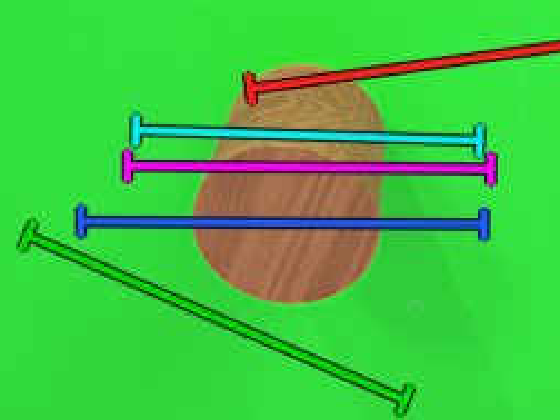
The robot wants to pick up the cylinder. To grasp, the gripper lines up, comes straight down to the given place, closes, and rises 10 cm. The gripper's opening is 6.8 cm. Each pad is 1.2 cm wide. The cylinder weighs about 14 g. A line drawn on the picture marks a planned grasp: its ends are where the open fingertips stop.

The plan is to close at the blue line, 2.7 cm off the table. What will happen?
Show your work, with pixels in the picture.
Open fingertips: (81, 221) and (483, 224)
Way in: clear.
The fingers overlap it by 0.6 cm from their tips.
Width at the pads: 2.9 cm
Once gripped, the pads press on it head-on.
Weight: about 14 g
Center of mass: (297, 179), 0.2 cm horizontally from the middle of where it's gripped
The pads can hold that.
Answer: It's held firmly, and lifts cleanly.
